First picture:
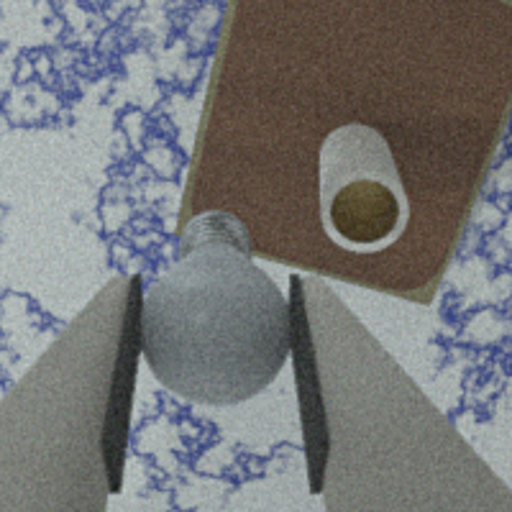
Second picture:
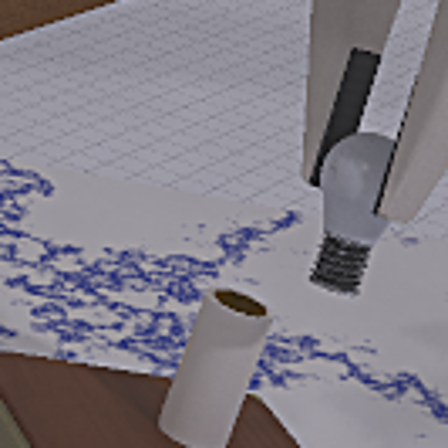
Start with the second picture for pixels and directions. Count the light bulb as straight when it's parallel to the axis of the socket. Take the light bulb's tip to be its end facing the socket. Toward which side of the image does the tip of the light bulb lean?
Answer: Right
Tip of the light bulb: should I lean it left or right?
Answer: Left.
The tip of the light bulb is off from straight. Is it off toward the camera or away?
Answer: toward
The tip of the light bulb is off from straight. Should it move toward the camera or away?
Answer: away
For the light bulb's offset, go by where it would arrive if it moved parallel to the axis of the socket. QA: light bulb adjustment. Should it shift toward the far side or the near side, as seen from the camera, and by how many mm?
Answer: Far side, 18.9 mm
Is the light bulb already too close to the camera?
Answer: Yes
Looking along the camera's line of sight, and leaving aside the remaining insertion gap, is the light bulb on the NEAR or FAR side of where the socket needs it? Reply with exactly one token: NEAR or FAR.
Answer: NEAR
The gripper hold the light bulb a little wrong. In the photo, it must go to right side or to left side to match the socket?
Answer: Left side
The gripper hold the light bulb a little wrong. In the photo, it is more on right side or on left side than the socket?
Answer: Right side
